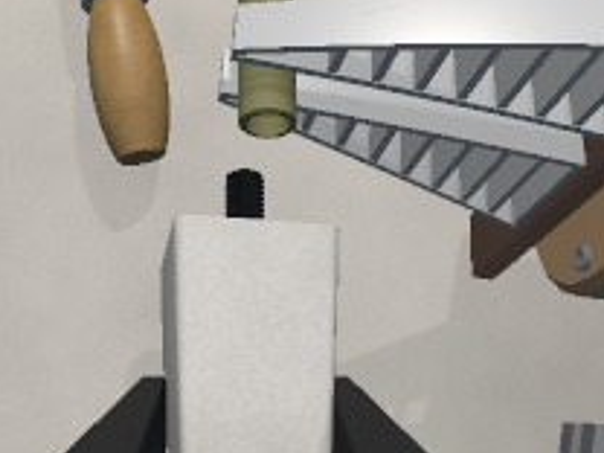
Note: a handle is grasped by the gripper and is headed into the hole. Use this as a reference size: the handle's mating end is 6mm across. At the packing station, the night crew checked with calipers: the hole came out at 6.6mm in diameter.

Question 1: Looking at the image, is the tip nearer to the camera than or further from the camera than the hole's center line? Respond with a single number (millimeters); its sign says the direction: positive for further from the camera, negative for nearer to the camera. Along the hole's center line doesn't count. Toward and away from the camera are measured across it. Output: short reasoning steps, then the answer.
Tip at [244, 177], hole at [267, 125]
Gap along the axis ≈ 6.0 mm
Pushed straight in, it lands at [244, 142]
Its miss has a component of 17.3 px further from the camera
Scale that way ≈ 3.24 px/mm
Offset = 17.3 / 3.24 = 5.3 mm
Final answer: 5.3
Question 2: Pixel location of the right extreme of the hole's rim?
[289, 125]
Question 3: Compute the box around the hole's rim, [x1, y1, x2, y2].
[246, 114, 289, 136]
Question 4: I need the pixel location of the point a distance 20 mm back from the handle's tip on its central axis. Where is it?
[244, 301]
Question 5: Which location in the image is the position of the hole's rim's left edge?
[246, 125]
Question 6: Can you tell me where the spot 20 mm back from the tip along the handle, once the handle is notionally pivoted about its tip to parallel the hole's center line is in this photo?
[244, 301]
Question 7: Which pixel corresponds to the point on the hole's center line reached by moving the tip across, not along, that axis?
[268, 160]
